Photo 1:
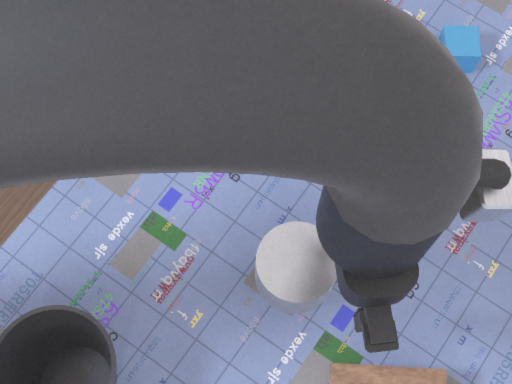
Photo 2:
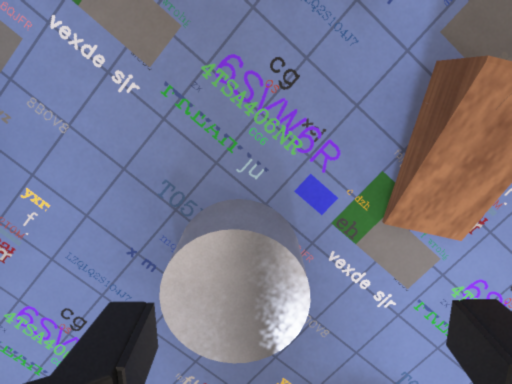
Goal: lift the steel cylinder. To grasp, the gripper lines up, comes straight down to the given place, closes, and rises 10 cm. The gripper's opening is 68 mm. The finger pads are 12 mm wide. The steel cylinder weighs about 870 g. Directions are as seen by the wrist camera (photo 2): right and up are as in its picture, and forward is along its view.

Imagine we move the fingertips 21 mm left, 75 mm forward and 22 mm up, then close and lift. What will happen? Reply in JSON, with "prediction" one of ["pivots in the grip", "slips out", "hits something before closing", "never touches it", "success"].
{"prediction": "slips out"}
